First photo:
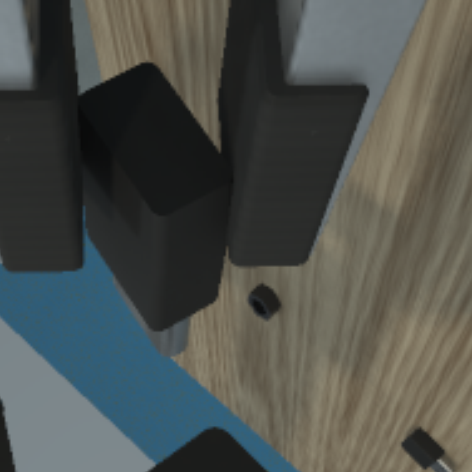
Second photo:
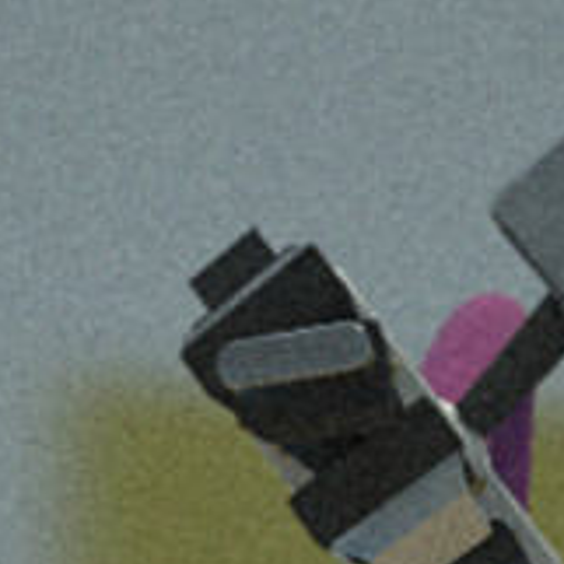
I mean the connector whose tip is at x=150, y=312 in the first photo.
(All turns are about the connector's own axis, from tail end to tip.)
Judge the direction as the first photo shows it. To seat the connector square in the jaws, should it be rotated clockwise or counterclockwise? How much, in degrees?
Clockwise, 29°
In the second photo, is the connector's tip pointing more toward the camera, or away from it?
Toward
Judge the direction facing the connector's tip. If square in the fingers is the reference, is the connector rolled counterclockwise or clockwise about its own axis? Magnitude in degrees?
Clockwise, 29°
